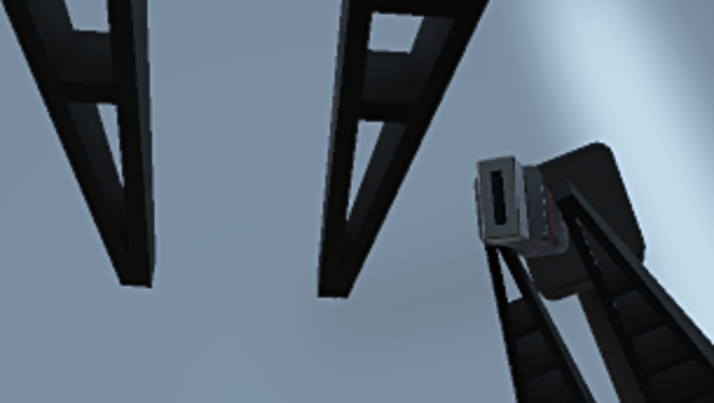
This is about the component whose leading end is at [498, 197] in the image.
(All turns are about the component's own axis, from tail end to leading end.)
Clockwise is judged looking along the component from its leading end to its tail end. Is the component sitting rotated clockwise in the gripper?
Yes
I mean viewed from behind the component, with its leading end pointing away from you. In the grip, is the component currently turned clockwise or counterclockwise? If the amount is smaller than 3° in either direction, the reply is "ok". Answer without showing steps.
Counterclockwise
